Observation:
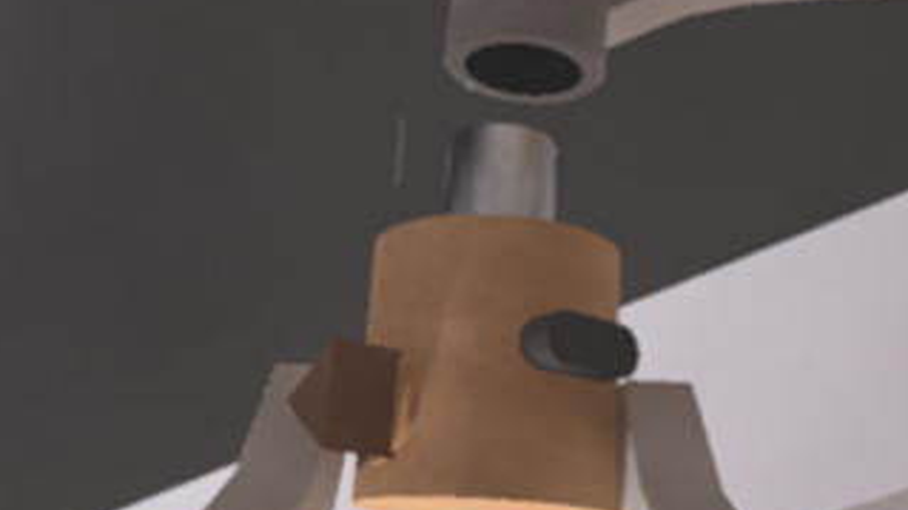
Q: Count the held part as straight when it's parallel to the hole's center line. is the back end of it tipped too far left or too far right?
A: right
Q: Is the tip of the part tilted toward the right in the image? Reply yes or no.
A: no
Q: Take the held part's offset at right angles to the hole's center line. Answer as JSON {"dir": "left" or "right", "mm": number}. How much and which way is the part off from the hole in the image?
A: {"dir": "left", "mm": 1}
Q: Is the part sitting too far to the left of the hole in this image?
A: Yes
